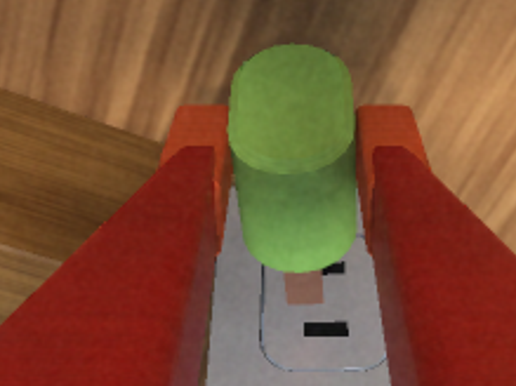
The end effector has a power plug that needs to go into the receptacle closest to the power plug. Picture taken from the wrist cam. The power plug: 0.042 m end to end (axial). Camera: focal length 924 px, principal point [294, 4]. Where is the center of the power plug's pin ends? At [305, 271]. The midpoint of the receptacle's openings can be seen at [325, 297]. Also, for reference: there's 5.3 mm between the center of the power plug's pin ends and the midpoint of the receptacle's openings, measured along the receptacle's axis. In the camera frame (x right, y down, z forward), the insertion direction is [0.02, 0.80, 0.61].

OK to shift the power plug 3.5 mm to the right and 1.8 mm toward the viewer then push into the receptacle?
No. Tilt the power plug's back end 2° to the right, pivoting on its tip. Then make that move, and slide it straight in.
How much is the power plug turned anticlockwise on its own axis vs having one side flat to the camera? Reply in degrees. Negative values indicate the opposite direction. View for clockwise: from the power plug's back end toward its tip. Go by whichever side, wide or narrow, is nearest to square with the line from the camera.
-3
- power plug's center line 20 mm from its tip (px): [298, 196]
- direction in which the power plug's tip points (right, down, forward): [0.06, 0.79, 0.61]
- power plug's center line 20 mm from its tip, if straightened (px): [303, 196]
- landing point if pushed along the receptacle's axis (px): [305, 289]
